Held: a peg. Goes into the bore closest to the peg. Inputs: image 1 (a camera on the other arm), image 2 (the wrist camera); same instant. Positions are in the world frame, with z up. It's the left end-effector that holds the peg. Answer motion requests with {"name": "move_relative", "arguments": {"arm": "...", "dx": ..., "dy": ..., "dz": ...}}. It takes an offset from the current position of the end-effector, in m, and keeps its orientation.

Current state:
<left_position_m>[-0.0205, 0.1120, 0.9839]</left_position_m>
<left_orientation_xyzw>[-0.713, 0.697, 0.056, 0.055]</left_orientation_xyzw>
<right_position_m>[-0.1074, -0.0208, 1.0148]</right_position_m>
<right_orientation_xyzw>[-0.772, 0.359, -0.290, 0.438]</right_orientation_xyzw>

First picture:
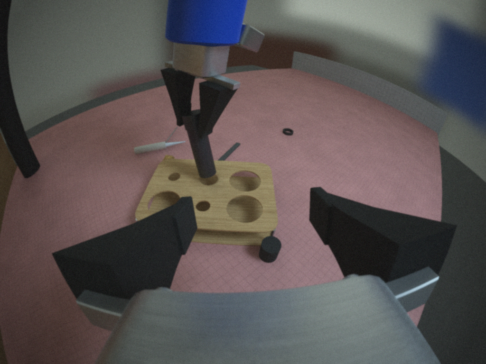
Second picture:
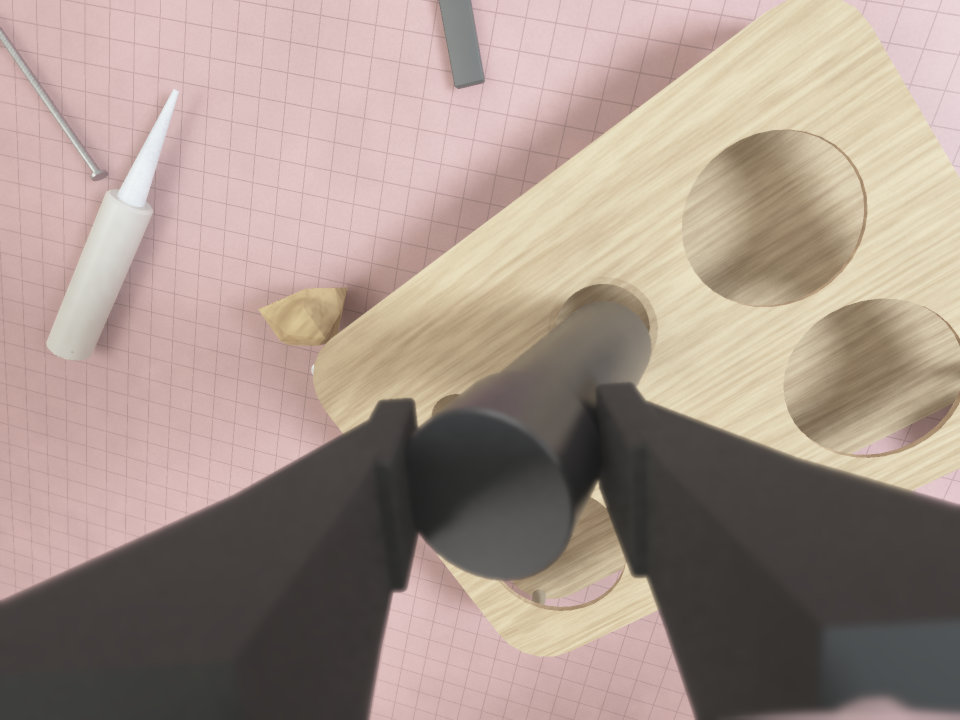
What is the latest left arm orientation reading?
[-0.713, 0.697, 0.056, 0.055]
